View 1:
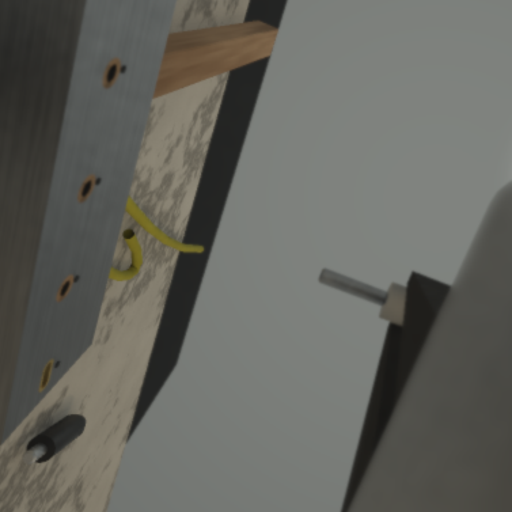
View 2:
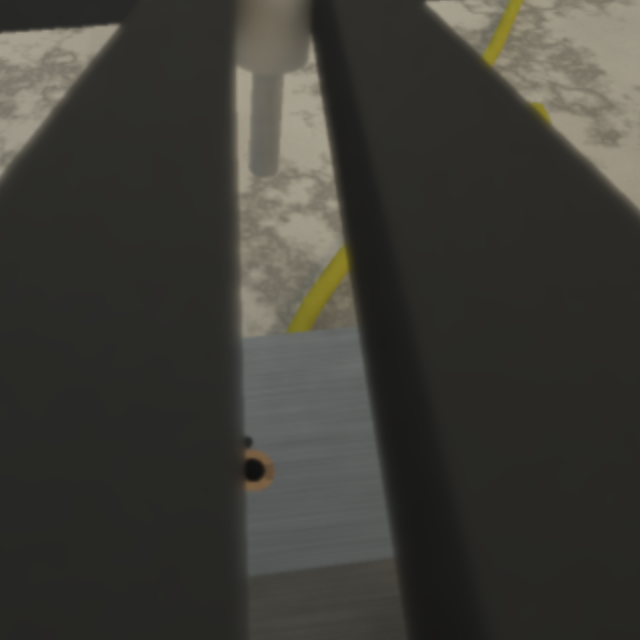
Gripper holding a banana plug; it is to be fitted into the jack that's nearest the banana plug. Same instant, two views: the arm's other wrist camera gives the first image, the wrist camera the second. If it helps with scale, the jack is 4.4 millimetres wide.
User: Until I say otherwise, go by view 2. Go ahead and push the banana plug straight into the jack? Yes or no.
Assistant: Yes. It's lined up and straight, so slide it straight in.
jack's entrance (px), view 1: x=86, y=188
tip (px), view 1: x=320, y=274
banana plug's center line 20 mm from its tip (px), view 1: x=393, y=302
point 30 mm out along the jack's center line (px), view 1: x=206, y=233
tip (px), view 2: x=263, y=171
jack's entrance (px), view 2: x=251, y=470
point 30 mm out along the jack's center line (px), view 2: x=257, y=335
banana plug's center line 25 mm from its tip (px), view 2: x=271, y=4
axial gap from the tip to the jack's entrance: 59.7 mm
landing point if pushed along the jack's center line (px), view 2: x=251, y=469
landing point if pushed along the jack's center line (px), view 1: x=86, y=188
